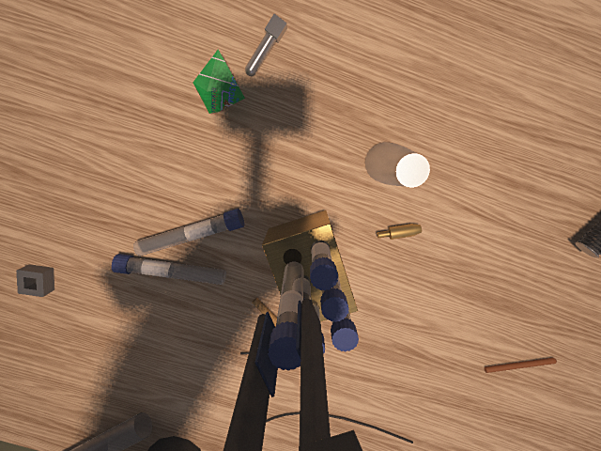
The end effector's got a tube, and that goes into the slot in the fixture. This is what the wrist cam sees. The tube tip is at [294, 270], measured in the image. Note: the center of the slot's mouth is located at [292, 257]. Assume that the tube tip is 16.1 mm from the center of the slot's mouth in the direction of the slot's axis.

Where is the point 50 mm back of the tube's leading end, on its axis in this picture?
[291, 302]

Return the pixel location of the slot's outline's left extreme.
[283, 256]

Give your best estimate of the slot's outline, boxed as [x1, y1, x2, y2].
[283, 248, 301, 266]

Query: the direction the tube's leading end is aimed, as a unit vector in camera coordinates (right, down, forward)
[0.01, -0.25, 0.97]

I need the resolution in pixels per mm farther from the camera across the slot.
1.2

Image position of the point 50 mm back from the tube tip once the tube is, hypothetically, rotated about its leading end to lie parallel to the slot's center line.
[291, 302]

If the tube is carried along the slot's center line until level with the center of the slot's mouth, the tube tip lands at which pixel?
[294, 262]

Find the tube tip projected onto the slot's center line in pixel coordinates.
[291, 265]

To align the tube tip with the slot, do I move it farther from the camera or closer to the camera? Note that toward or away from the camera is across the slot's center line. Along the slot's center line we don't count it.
closer

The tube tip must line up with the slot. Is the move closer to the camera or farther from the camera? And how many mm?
closer, 3.4 mm

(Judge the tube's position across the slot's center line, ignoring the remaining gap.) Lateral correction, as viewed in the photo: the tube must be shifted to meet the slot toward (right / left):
Left

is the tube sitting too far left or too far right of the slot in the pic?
too far right
